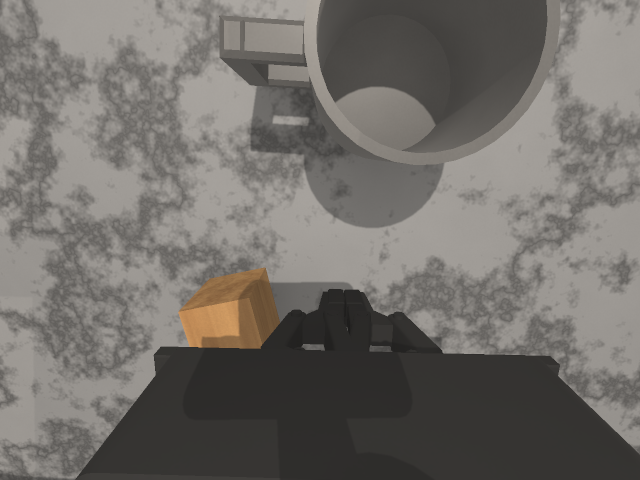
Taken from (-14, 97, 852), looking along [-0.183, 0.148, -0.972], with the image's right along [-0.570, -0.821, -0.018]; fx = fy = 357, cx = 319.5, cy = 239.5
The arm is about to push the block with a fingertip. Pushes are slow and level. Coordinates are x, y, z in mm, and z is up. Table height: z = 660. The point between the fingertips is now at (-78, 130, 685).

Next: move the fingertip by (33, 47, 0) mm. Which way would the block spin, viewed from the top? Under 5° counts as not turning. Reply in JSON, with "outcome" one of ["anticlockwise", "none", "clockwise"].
{"outcome": "anticlockwise"}

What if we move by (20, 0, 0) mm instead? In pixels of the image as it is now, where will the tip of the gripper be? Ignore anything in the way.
(321, 269)

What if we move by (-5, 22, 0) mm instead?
(313, 330)
